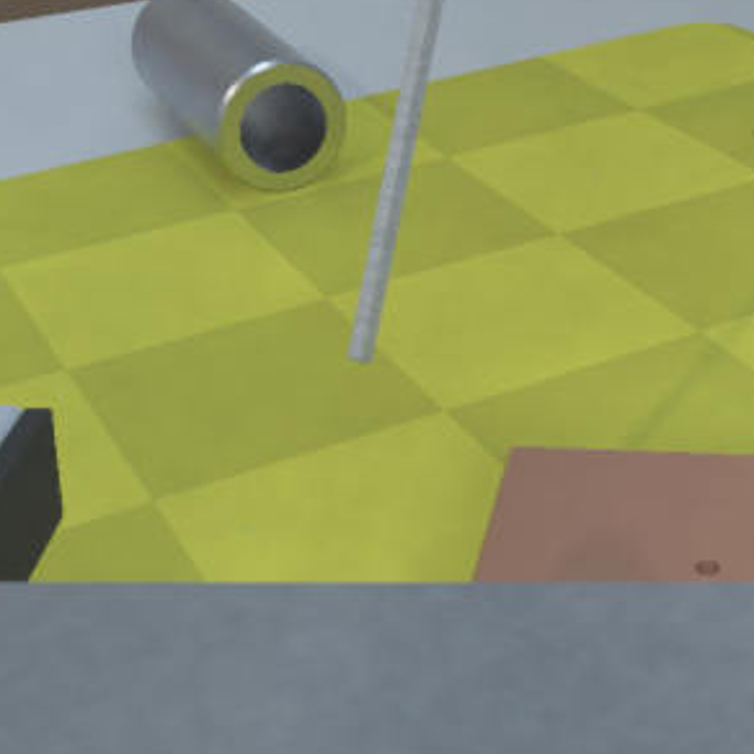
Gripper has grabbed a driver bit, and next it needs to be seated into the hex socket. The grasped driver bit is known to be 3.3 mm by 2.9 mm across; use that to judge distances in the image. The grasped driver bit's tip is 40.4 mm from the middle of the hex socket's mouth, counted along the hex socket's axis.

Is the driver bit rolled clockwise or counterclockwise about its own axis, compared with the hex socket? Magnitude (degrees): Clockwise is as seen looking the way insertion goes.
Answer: Hard to tell from this view: somewhere between 27° clockwise and 15° counterclockwise. A closer look or another angle would help.
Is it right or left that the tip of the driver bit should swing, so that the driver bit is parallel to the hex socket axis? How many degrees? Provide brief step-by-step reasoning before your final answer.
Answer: Tip at [359, 361]
30 mm back along its center line: [408, 110]
If it were straight, that would be at [331, 120]
The difference has a component of 66.1 px right
At about 8.79 px/mm, that's 66.1 / 8.79 = 7.5 mm
Its upper end leans asin(7.5 / 30) = 14° that way, so its tip points left
Final answer: 14° right
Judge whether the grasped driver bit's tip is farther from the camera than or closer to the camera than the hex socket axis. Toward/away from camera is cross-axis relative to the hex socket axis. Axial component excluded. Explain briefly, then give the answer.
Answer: Tip at [359, 361], hex socket at [707, 567]
Gap along the axis ≈ 40.4 mm
Pushed straight in, it lands at [389, 630]
Its miss has a component of 48.8 px closer to the camera
Scale that way ≈ 4.46 px/mm
Offset = 48.8 / 4.46 = 10.9 mm
Final answer: closer
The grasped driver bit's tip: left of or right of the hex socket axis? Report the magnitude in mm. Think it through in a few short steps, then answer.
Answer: Tip at [359, 361], hex socket at [707, 567]
Gap along the axis ≈ 40.4 mm
Pushed straight in, it lands at [389, 630]
Its miss has a component of 320.0 px left
Scale that way ≈ 7.45 px/mm
Offset = 320.0 / 7.45 = 43.0 mm
Final answer: 43.0 mm left
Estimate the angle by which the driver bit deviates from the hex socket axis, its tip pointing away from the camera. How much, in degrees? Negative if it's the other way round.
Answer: -27
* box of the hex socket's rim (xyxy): [693, 560, 720, 575]
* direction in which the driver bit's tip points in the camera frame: [-0.20, 0.98, 0.09]
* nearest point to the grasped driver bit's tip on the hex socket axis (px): [710, 301]
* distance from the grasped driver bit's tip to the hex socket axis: 44.3 mm
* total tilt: 30°
